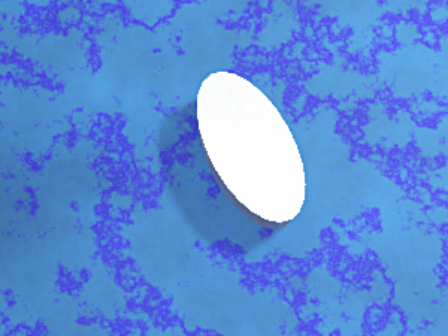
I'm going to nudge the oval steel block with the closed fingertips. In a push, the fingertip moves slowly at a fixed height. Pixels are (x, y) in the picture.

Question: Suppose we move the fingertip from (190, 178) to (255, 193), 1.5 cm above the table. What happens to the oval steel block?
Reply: It slides, and turns counterclockwise by about 30° (seen from above).
